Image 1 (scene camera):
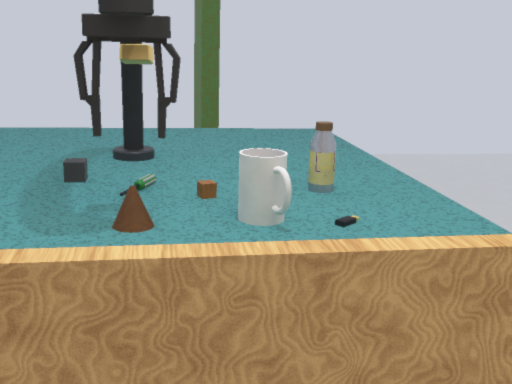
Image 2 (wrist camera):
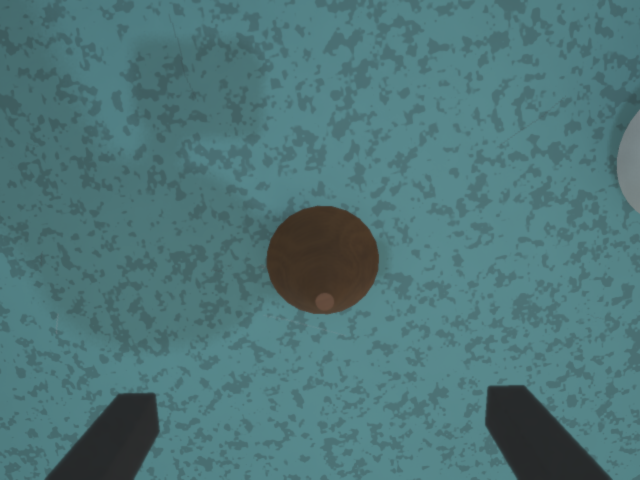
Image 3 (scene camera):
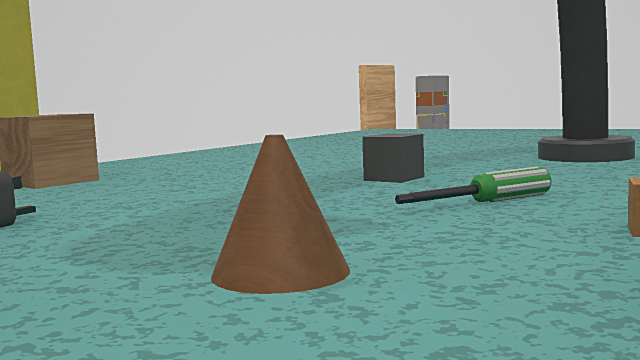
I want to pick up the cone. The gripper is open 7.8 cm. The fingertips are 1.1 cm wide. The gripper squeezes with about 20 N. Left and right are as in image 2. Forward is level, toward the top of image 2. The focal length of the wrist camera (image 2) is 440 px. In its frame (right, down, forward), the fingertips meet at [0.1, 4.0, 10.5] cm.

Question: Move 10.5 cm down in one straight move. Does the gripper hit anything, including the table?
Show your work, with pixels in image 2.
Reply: Path of the gripper's tip: [322, 409] to [319, 276]
Height above the table: 12.8 cm to 2.2 cm
Nothing is in the way.
Answer: No.

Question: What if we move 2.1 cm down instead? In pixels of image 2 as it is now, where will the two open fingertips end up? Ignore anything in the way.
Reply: [183, 369] and [458, 363]

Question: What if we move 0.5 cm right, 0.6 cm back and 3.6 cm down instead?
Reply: [213, 359] and [456, 354]

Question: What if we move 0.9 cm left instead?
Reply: [119, 413] and [447, 406]

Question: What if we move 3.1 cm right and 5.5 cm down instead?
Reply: [297, 320] and [514, 315]

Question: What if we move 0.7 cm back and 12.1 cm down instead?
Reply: [242, 281] and [395, 278]

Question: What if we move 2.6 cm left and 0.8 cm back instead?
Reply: [54, 442] and [377, 435]

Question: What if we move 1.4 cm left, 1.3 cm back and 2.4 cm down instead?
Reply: [141, 404] and [404, 398]
